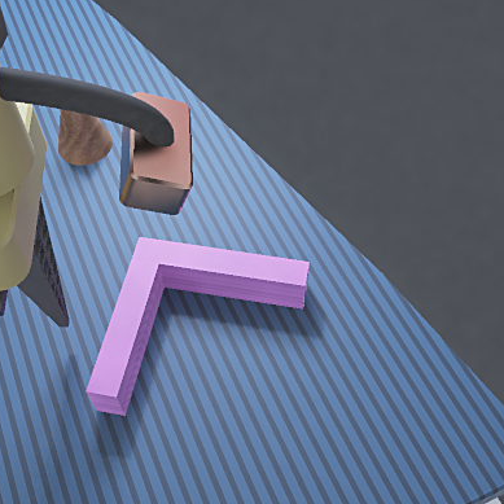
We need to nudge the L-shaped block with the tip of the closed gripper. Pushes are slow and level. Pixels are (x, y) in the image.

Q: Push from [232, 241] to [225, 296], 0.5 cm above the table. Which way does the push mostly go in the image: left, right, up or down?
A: down

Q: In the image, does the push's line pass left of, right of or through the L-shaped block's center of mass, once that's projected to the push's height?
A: Right of it

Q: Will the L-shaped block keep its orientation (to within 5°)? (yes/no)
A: no
